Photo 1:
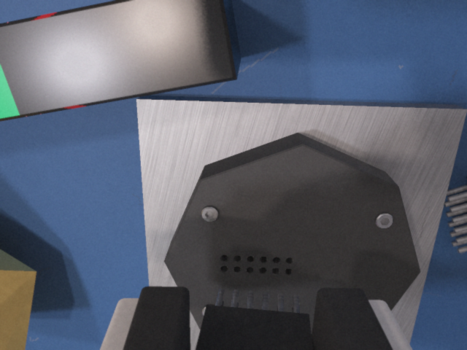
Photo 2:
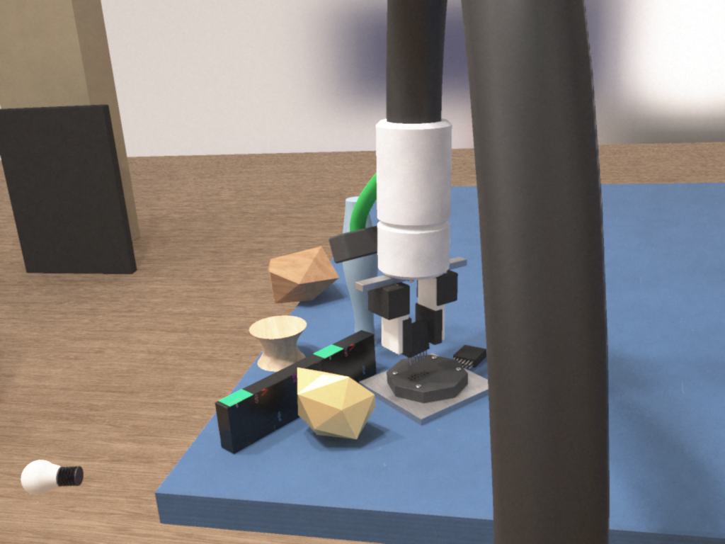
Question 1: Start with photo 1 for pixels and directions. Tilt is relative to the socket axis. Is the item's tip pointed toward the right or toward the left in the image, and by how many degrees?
Toward the right, 4°
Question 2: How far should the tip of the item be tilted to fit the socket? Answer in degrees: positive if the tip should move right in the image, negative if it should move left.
-4°
